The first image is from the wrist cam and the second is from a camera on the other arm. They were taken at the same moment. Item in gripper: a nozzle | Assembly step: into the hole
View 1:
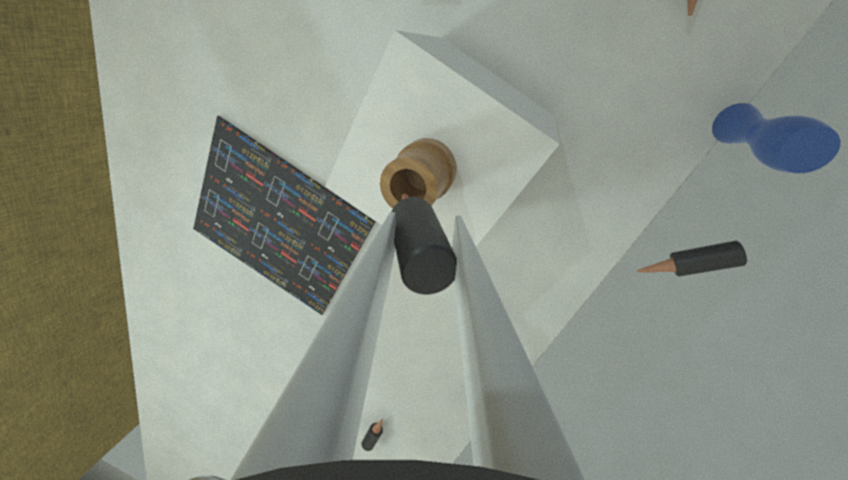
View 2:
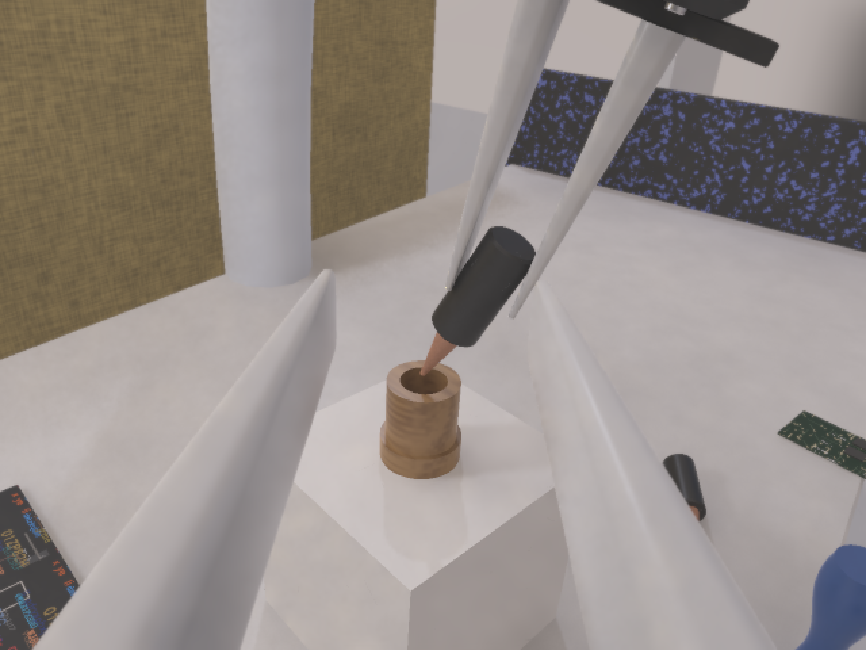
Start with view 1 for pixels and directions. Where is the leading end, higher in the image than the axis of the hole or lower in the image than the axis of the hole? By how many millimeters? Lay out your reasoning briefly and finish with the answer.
Leading end at x=404, y=195, hole at x=407, y=187
Gap along the axis ≈ 4.4 mm
Pushed straight in, it lands at x=407, y=192
Its miss has a component of 4.9 px toward the bottom of the picture
Scale that way ≈ 2.04 px/mm
Offset = 4.9 / 2.04 = 2.4 mm
Answer: lower, 2.4 mm
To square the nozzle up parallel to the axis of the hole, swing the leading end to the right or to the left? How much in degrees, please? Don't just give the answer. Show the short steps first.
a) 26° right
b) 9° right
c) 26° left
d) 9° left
Leading end at x=404, y=195
50 mm back along its center line: x=422, y=249
If it were straight, that would be at x=356, y=244
The difference has a component of 61.2 px to the right
At about 2.78 px/mm, that's 61.2 / 2.78 = 22.0 mm
Its back end leans asin(22.0 / 50) = 26° that way, so its leading end points to the left
Answer: a
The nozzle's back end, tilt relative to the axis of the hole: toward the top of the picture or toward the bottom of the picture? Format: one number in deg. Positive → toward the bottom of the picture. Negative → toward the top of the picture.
+1
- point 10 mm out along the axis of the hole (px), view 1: x=400, y=194
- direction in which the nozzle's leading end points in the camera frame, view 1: [-0.17, -0.47, 0.87]
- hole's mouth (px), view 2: x=423, y=380
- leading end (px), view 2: x=422, y=374
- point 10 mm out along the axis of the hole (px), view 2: x=425, y=357
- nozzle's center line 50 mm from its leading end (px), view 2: x=491, y=275
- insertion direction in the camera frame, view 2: [-0.05, 0.87, 0.49]
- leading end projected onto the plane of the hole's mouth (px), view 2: x=421, y=383
